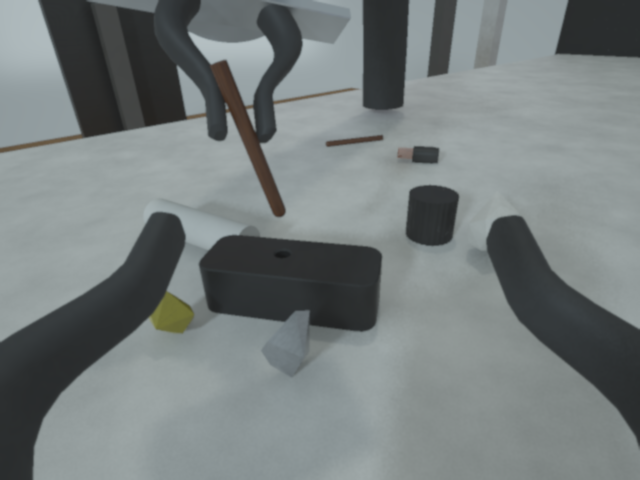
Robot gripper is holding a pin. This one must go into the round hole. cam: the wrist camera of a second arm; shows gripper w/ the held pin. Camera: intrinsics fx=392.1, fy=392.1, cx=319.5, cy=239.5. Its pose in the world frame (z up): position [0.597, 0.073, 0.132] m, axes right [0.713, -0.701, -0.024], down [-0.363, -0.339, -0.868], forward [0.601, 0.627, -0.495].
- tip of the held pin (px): (281, 216)
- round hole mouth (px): (282, 253)
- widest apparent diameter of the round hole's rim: 15 px
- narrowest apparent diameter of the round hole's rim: 8 px
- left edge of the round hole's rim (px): (274, 254)
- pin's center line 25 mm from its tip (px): (262, 171)
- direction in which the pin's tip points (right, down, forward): [0.28, 0.78, 0.57]
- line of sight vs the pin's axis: 61°
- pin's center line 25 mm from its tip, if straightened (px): (277, 166)
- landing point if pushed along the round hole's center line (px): (284, 252)
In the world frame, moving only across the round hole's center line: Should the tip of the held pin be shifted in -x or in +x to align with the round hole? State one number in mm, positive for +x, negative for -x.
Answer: -1
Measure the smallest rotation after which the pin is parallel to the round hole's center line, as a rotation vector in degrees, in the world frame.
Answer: [6, 15, 0]
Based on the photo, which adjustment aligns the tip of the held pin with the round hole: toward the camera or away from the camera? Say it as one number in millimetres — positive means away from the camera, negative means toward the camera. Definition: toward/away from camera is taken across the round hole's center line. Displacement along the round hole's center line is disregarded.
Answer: -1
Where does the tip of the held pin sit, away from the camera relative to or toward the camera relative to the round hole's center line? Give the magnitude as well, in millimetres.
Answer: 1 mm away
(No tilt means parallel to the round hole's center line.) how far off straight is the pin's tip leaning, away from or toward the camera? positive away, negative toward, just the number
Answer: +4°
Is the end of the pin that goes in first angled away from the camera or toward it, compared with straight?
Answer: away
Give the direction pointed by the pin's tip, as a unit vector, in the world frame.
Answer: [0.26, -0.10, -0.96]
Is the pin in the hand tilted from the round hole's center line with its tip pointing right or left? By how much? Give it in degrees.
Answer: 15° right
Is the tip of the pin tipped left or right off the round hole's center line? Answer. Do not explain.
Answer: right
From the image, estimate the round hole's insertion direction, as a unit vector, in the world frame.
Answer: [0.00, 0.00, -1.00]
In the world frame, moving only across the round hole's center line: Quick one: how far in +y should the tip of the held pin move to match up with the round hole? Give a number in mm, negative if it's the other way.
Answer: 0
